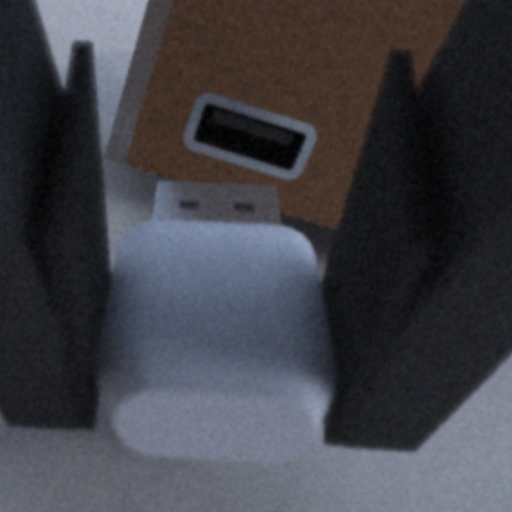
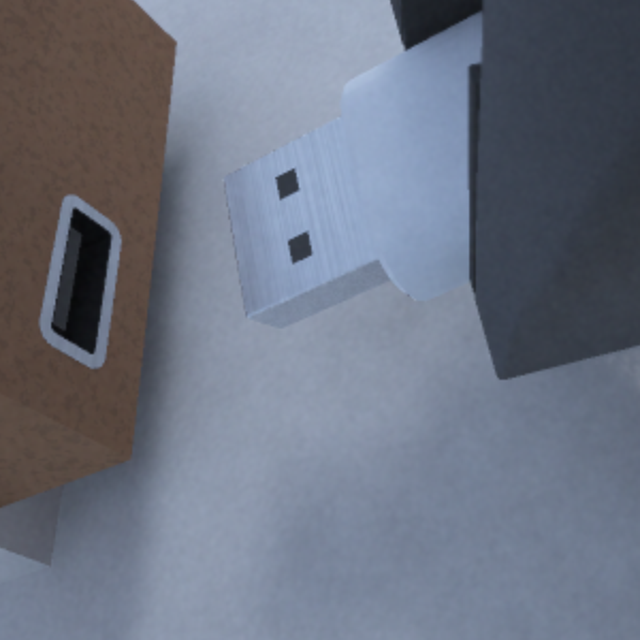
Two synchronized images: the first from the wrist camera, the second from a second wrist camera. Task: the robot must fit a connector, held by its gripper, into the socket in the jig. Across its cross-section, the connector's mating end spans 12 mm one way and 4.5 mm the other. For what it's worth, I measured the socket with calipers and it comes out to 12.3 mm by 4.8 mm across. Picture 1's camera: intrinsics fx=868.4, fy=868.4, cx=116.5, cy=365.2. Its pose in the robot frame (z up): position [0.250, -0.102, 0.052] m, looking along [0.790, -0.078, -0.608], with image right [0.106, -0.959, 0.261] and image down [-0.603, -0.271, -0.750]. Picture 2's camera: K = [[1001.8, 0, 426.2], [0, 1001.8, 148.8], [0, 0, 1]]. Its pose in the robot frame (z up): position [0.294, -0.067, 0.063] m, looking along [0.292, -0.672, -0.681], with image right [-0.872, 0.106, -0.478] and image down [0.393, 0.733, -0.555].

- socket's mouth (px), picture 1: (249, 137)
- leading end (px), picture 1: (214, 202)
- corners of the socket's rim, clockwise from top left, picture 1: (205, 101), (307, 134), (291, 171), (192, 140)
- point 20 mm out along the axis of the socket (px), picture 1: (249, 217)
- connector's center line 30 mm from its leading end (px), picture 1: (213, 372)
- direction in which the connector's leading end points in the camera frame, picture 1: [0.09, -0.57, 0.81]
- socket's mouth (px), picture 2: (83, 278)
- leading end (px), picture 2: (250, 252)
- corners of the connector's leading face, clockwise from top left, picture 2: (220, 176), (255, 193), (280, 330), (244, 319)
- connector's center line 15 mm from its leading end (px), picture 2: (416, 172)
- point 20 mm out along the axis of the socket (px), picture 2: (284, 188)
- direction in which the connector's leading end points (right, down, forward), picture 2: [-0.85, 0.42, 0.32]
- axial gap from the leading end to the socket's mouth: 15.6 mm
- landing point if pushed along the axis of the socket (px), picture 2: (92, 320)
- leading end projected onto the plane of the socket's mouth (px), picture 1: (219, 142)
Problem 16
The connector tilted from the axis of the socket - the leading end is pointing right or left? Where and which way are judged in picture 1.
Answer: left
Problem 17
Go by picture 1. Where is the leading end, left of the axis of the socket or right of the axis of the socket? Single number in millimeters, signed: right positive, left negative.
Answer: -3.5
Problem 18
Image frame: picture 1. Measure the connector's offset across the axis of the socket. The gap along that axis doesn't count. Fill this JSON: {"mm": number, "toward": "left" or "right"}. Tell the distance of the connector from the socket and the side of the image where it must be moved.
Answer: {"mm": 3.5, "toward": "right"}
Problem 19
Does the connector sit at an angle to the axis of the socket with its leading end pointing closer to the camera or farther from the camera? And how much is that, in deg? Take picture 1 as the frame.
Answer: farther, 2 deg
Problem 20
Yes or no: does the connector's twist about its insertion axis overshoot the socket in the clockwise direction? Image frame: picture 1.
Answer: No
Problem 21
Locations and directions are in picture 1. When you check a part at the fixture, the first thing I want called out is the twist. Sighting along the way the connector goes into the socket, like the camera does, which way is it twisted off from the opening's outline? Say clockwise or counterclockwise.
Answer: counterclockwise
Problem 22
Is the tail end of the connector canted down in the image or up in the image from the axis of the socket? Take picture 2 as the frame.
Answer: up
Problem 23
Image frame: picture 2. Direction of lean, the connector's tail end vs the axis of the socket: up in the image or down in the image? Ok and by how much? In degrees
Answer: up, 2 deg
